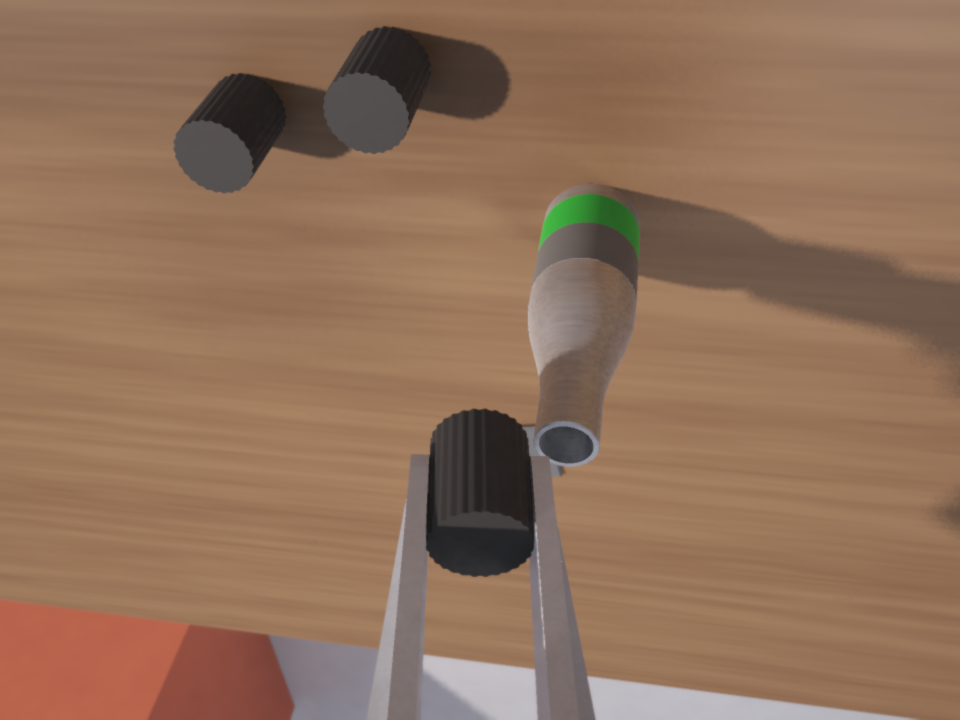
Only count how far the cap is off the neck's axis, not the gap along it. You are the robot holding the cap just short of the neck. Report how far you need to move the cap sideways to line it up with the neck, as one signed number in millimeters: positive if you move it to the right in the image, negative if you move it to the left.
+13.5 mm
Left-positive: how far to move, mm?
-13.5 mm
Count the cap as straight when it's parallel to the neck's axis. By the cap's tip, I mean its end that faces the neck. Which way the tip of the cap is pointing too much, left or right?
It points too much to the left.
